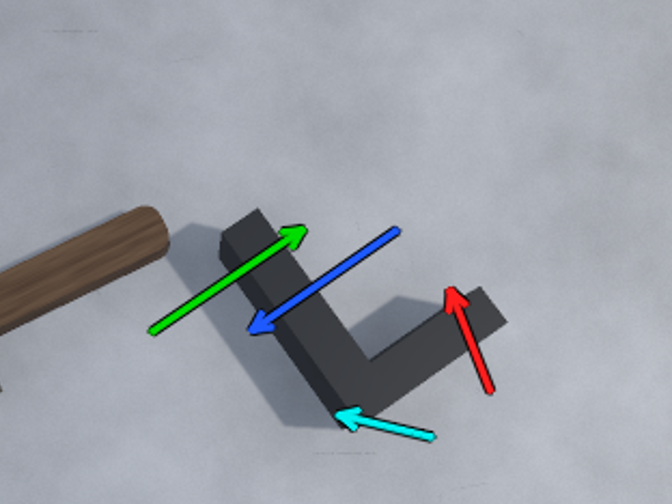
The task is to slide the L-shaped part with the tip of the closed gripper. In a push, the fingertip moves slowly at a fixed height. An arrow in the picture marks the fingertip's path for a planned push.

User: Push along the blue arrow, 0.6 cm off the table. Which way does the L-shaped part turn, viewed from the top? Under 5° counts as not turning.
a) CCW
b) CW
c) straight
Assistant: a
